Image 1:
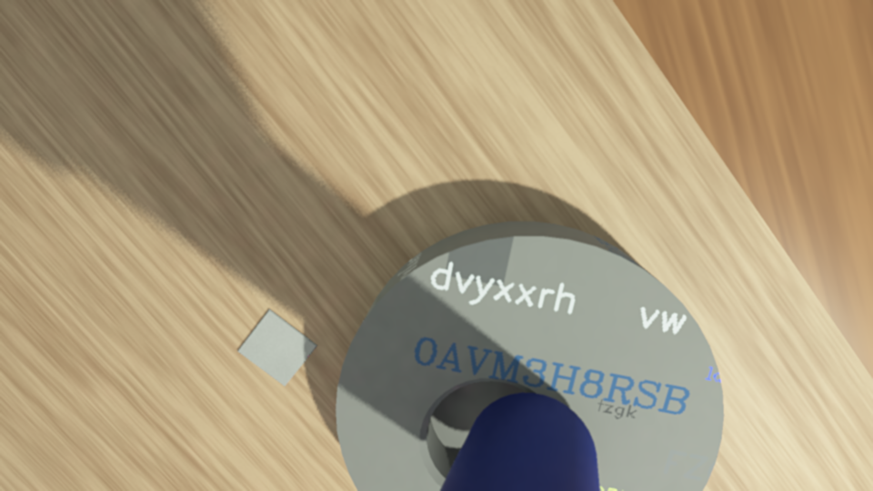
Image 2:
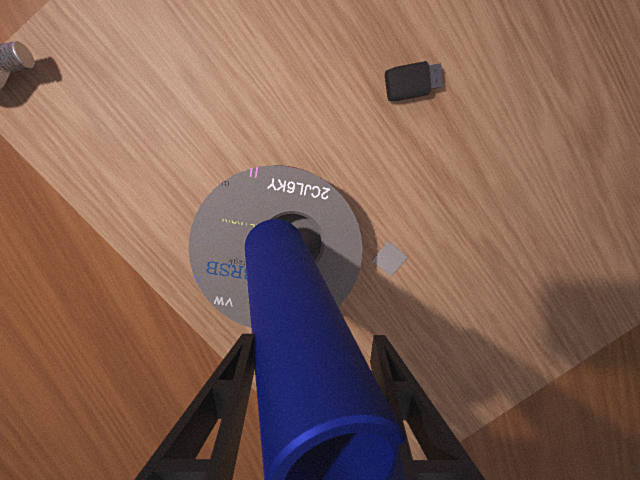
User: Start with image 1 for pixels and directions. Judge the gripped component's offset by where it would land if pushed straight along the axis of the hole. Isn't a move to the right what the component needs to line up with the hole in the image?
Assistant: No

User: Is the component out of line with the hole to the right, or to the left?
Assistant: right

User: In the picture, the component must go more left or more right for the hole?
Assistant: More left

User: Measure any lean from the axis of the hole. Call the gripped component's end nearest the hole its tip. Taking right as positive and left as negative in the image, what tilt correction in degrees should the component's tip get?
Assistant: -9.2°

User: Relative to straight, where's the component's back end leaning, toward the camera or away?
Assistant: It's leaning toward the camera.

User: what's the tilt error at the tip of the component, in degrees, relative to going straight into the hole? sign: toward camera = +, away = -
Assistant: -10.8°
